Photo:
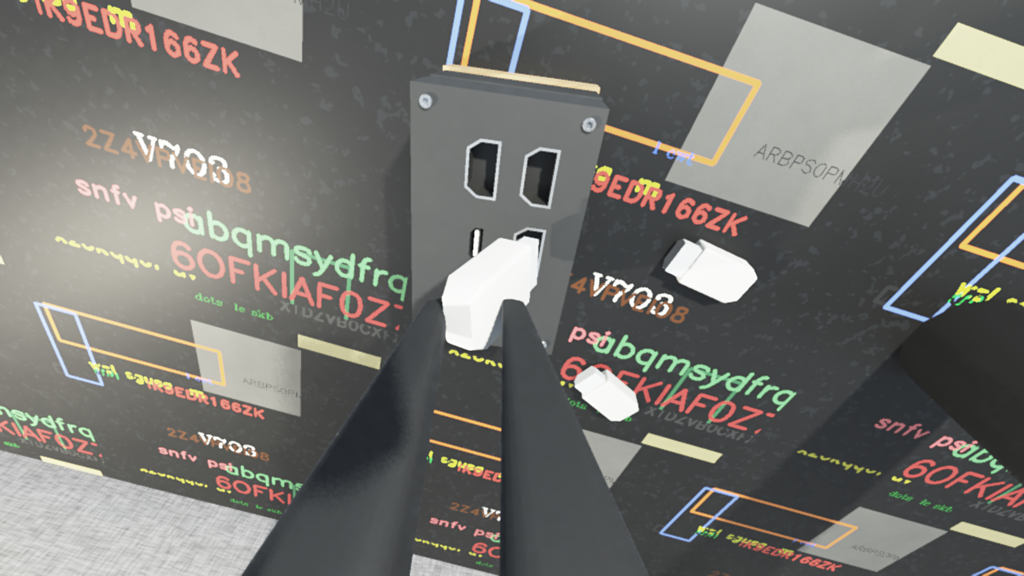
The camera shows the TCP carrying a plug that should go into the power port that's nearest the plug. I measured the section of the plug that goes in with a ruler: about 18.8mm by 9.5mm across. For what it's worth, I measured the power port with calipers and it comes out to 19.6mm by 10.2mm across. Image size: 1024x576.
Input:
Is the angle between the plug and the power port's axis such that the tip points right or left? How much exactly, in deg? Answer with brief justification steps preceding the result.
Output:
Tip at (526, 259)
30 mm back along its center line: (486, 296)
If it were straight, that would be at (520, 302)
The difference has a component of 35.3 px left
At about 3.1 px/mm, that's 35.3 / 3.1 = 11.4 mm
Its back end leans asin(11.4 / 30) = 22° that way, so its tip points right
Answer: 22° right
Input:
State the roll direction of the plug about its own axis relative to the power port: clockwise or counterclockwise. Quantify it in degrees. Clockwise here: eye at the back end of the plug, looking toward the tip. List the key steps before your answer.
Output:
Across its tip, its midline runs from (515, 257) to (537, 262)
Matched to the power port, that would run from (515, 255) to (537, 263)
So it's rolled about 7° counterclockwise
Answer: 7° counterclockwise
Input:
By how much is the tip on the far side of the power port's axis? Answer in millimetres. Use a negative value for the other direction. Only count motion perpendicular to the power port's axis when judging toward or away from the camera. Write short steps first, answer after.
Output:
Tip at (526, 259), power port at (526, 252)
Gap along the axis ≈ 9.2 mm
Pushed straight in, it lands at (527, 249)
Its miss has a component of 3.4 px to the near side
Scale that way ≈ 2.24 px/mm
Offset = 3.4 / 2.24 = 1.5 mm
Answer: -1.5
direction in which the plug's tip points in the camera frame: [0.47, -0.46, 0.75]
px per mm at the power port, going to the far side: 2.2
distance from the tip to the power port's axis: 1.5 mm
